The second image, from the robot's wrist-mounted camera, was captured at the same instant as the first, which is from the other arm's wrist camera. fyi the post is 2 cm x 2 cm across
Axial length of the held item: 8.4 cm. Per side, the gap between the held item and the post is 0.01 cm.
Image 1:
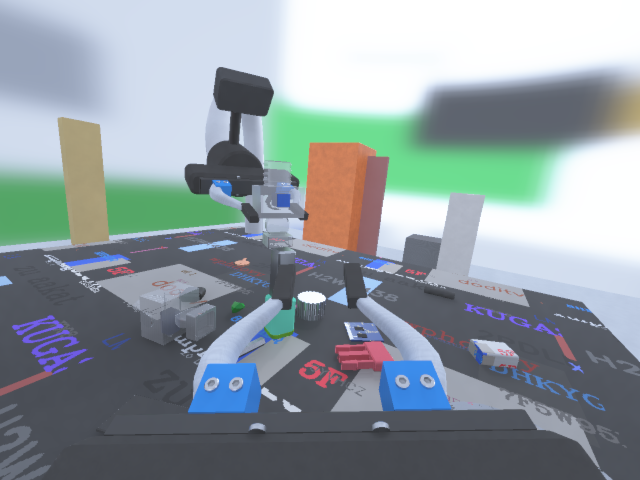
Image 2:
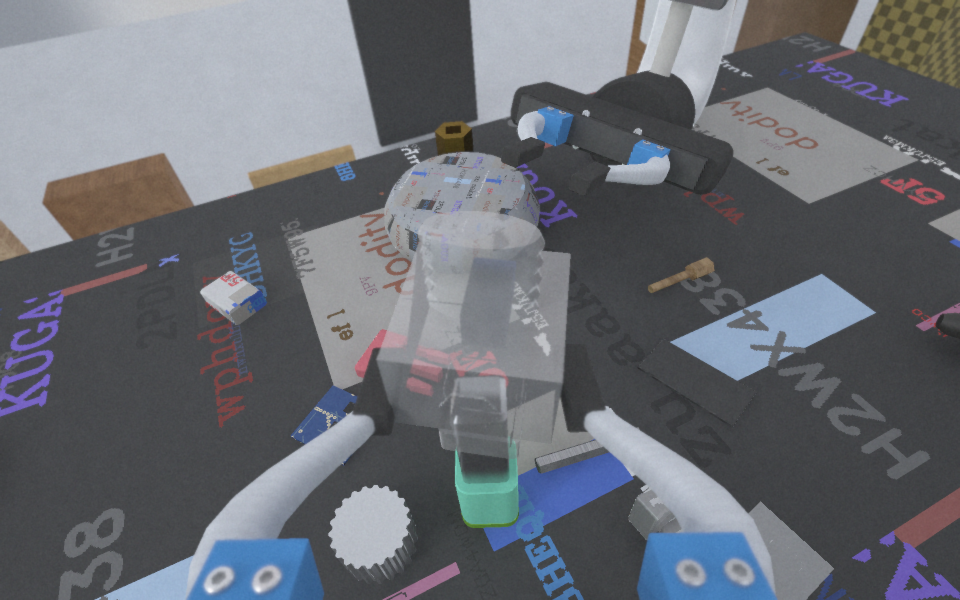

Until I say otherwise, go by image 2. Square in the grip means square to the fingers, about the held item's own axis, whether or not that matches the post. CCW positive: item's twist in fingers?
-10°
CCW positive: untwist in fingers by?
+10°
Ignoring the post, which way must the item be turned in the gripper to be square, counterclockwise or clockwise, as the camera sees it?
It must be turned counterclockwise in the gripper.
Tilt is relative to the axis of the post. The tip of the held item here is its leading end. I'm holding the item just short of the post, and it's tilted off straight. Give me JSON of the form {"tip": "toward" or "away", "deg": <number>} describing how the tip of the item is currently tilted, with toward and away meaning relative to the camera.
{"tip": "away", "deg": 2}
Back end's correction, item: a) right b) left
b
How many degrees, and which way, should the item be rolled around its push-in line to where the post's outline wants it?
10° counterclockwise.
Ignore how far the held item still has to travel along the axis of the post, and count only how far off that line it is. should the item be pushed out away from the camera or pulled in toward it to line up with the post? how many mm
pushed out away from the camera, 11.1 mm
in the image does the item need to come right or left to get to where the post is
left
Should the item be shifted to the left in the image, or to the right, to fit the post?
It should be shifted to the left.
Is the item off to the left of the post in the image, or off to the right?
It's off to the right.
